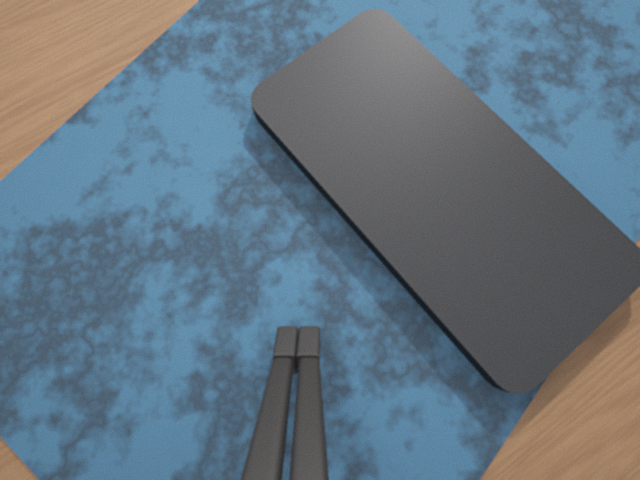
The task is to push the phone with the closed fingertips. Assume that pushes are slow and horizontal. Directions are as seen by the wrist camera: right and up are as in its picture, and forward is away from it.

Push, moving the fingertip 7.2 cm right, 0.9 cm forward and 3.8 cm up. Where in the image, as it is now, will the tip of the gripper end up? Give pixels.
[486, 232]

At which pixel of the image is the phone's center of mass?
[433, 180]

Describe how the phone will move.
It slides, and turns counterclockwise by about 25° (seen from above).
